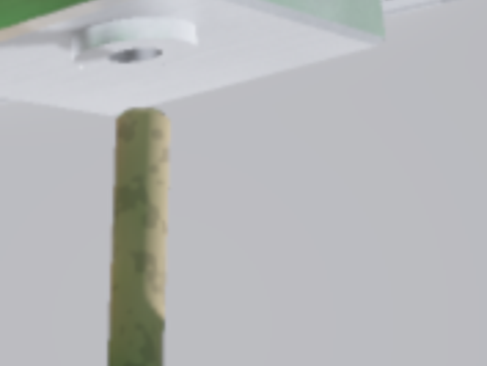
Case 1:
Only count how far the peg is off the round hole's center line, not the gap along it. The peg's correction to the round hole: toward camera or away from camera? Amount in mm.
Away from camera, 2 mm.
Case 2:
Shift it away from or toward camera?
Away
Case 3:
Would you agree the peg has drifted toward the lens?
Yes
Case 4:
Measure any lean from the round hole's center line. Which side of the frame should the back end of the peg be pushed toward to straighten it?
Right
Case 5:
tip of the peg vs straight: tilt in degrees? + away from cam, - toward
+6.7°
